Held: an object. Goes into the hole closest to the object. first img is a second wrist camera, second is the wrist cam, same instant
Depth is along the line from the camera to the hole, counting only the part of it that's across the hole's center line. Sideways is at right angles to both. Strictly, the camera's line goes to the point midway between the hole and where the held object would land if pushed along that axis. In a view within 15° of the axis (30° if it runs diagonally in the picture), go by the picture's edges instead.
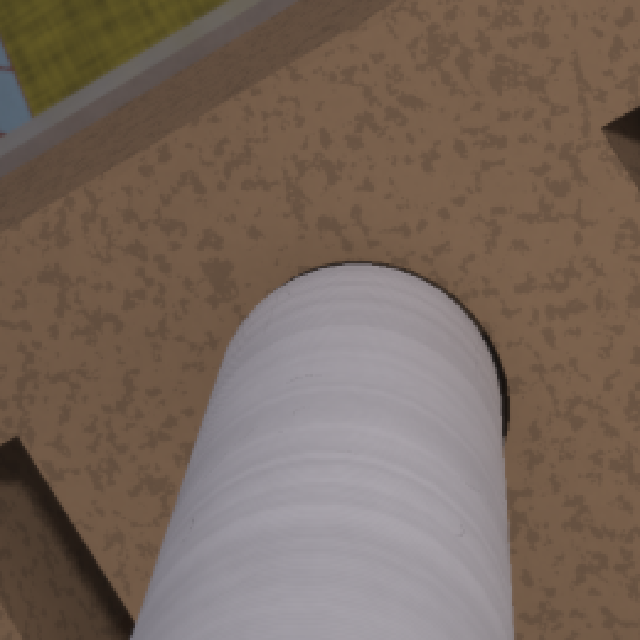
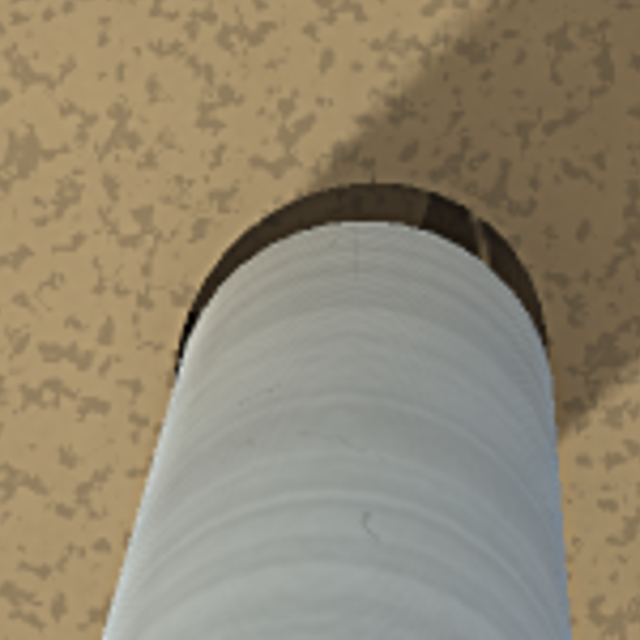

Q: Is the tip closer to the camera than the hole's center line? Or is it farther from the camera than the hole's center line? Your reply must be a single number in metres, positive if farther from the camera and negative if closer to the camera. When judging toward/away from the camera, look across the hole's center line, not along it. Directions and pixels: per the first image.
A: -0.0009

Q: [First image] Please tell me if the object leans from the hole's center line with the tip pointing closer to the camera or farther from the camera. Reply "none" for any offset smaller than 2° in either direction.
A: Farther

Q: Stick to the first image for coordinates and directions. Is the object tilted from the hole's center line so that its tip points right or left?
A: Left

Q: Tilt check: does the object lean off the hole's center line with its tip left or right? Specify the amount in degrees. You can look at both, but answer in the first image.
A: Left, 6°

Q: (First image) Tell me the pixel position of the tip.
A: (357, 406)

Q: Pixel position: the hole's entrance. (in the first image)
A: (368, 397)

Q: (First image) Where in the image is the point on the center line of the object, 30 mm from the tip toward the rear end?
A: (336, 573)

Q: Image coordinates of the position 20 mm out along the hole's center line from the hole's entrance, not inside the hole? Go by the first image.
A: (307, 524)

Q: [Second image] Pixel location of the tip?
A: (364, 409)

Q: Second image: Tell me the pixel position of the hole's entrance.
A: (363, 369)

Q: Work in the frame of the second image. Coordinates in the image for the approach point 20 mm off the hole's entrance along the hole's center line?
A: (426, 509)

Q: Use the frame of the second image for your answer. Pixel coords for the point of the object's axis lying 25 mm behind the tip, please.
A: (345, 598)

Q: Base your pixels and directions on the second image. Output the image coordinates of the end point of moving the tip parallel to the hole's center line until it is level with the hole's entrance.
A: (354, 385)

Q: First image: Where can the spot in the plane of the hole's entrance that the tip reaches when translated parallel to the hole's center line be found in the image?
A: (368, 385)

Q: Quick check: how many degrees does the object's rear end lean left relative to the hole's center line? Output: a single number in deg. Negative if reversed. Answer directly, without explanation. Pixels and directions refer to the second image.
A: 10

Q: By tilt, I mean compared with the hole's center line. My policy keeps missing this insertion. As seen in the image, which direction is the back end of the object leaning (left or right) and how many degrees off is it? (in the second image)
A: Left, 10 degrees

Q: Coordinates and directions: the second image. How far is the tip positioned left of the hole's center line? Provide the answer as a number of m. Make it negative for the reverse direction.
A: 0.0009

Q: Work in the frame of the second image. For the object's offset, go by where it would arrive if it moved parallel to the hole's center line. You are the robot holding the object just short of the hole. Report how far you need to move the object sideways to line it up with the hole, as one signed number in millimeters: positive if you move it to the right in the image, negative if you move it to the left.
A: +0.9 mm
